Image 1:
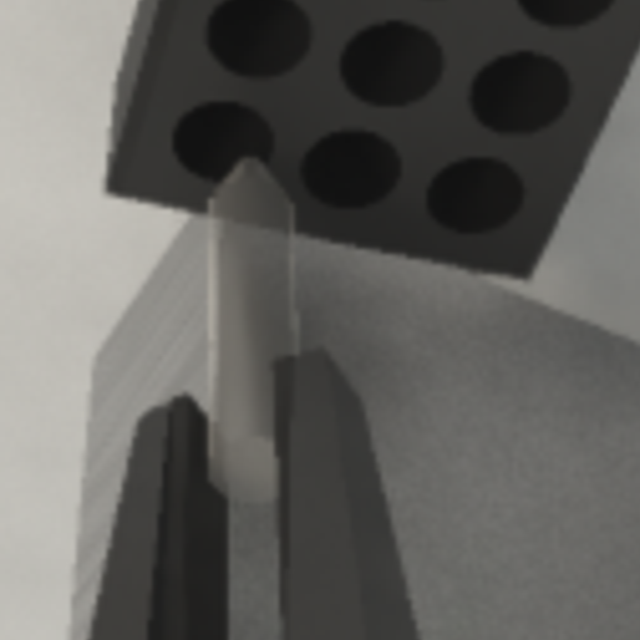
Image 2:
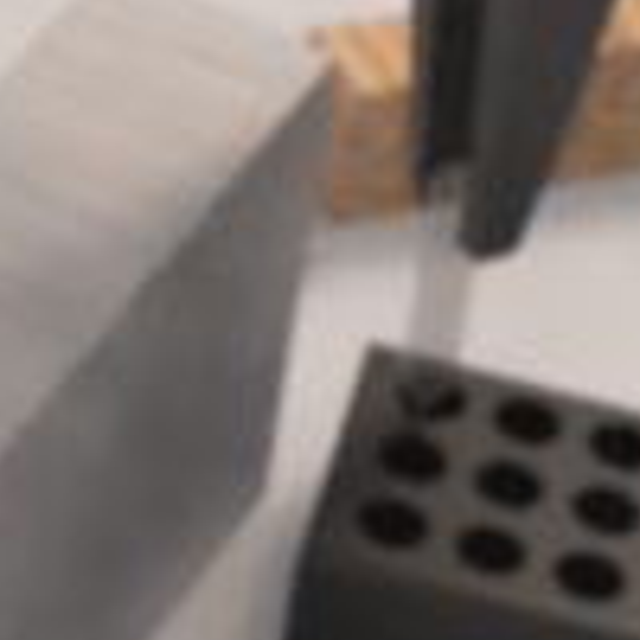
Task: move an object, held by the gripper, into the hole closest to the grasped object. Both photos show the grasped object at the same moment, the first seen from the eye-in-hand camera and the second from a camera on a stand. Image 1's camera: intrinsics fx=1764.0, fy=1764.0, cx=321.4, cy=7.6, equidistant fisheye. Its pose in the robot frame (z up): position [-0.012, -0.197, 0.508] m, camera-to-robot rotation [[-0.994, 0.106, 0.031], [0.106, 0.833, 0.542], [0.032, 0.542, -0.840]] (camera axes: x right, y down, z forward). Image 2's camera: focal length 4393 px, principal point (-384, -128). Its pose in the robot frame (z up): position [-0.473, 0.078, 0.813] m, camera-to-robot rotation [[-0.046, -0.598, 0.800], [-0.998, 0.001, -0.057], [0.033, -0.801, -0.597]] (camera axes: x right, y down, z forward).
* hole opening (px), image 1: (223, 142)
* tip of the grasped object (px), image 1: (249, 164)
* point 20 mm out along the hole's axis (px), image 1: (220, 264)
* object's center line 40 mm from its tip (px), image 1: (254, 435)
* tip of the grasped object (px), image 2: (420, 403)
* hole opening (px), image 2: (432, 396)
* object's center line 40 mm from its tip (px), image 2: (459, 204)
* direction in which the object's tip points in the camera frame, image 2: [-0.03, 0.80, 0.60]
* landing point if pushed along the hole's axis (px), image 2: (419, 408)
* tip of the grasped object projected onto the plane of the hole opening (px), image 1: (249, 158)
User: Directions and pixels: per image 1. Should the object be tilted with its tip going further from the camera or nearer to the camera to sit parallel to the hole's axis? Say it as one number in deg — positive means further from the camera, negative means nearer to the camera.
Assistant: 0
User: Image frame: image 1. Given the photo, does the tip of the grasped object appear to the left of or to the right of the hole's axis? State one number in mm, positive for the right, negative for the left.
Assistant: 2.9
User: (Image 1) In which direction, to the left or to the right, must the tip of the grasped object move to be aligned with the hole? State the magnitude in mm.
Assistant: left, 2.9 mm
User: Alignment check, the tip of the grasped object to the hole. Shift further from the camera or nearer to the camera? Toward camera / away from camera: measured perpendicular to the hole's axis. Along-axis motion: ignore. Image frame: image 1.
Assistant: nearer
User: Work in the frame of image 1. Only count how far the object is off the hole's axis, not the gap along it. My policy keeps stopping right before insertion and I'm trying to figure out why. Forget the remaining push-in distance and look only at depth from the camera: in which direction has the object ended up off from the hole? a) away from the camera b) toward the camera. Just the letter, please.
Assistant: a
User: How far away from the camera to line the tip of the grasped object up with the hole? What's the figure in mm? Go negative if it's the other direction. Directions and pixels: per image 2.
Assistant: 3.2
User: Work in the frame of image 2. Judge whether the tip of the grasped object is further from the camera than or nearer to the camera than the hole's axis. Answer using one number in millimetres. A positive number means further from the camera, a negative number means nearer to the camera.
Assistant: -3.2
